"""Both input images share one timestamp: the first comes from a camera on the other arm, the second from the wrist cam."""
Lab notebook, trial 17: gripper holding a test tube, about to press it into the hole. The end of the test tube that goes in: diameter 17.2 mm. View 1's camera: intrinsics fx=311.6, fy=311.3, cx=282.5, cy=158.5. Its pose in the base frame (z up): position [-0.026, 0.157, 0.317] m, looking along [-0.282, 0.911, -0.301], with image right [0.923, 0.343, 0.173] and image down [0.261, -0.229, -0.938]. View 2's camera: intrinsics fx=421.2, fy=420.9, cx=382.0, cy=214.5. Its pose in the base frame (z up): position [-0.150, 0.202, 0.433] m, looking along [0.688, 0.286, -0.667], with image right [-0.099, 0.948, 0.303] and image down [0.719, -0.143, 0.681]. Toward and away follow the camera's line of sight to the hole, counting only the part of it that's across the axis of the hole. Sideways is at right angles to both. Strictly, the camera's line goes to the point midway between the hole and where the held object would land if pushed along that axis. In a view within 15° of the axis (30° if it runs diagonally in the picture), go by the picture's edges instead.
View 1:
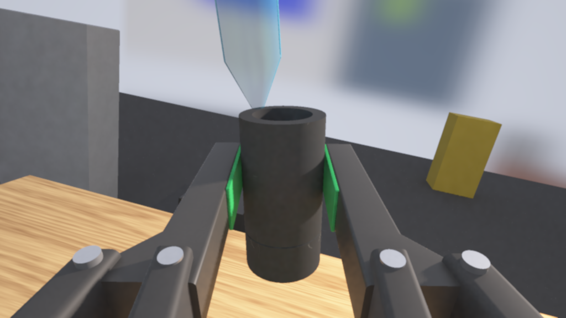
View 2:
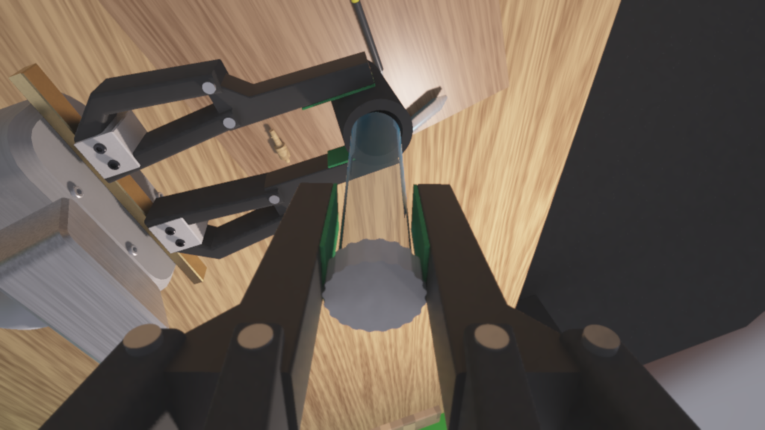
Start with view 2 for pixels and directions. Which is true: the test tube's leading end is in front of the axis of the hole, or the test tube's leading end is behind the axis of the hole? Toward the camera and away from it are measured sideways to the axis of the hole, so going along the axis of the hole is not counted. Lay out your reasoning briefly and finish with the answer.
View 2: leading end at (375, 117), hole at (378, 133)
View 1: leading end at (257, 106), hole at (282, 113)
Let g be the gap along the axis, d the offset away from view 2's camera, and s the offset to the right in view 2
s ≈ 1.9 mm
In view 2 it looks -5.9 mm out along the axis: 0.46 g + 0.89 d - 0.01 s = -5.9
In view 1 it looks 2.4 mm out along the axis: 0.98 g + 0.02 d + 0.21 s = 2.4
Solving: g = 2.2 mm, d = -7.7 mm
So: In front
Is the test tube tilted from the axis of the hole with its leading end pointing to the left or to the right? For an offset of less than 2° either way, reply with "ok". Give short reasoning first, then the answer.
Leading end at (375, 117)
50 mm back along its center line: (375, 189)
If it were straight, that would be at (410, 186)
The difference has a component of 33.2 px to the left
At about 3.52 px/mm, that's 33.2 / 3.52 = 9.4 mm
Its tail end leans asin(9.4 / 50) = 11° that way, so its leading end points to the right
So: Right
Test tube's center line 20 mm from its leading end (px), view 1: (251, 42)
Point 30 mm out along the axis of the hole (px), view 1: (281, 12)
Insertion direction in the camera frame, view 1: [0.01, 0.94, 0.35]
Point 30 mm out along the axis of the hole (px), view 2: (396, 171)
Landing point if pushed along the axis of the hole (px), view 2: (374, 115)
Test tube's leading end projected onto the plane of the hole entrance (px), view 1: (258, 113)
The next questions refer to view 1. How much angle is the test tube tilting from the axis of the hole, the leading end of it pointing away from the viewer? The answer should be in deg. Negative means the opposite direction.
11
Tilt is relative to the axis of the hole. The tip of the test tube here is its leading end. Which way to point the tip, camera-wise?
Toward the camera.
